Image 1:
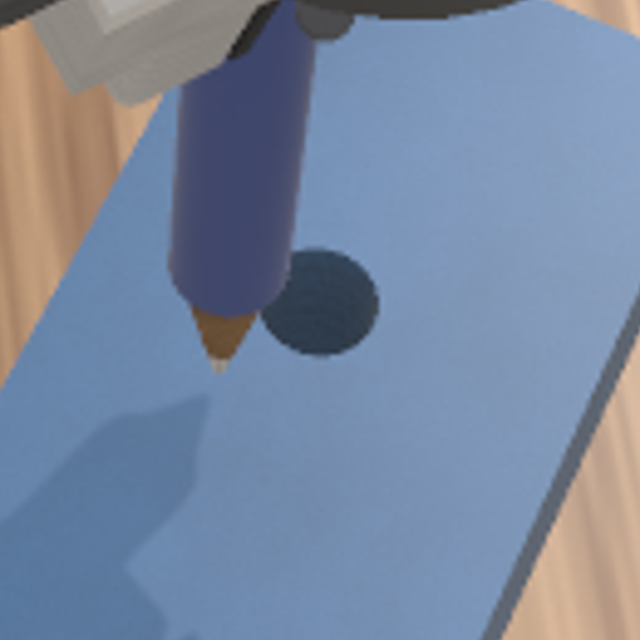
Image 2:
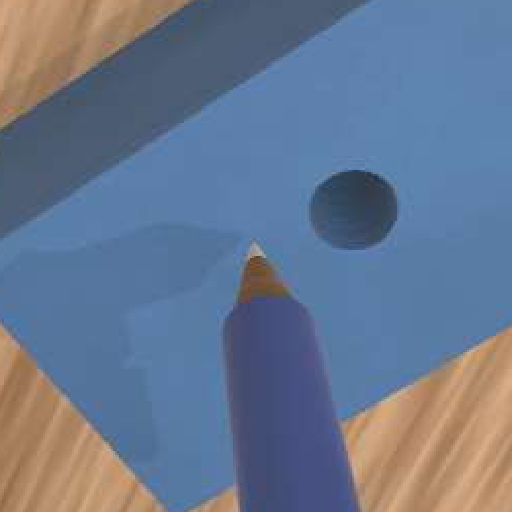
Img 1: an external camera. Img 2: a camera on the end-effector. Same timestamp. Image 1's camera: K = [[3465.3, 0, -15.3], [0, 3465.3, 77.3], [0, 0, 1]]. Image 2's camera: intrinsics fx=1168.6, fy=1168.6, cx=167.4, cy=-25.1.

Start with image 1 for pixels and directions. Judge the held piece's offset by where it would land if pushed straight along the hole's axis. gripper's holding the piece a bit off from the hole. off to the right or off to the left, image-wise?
to the left
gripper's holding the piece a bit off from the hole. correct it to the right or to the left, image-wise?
to the right
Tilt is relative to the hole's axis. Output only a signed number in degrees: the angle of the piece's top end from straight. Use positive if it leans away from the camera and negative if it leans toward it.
1.7
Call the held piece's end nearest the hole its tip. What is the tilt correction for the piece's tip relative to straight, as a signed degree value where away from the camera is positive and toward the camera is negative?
+1.7°
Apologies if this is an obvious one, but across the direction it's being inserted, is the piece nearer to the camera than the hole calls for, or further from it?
nearer
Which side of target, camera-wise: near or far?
Near.
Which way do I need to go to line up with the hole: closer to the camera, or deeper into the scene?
Deeper into the scene.
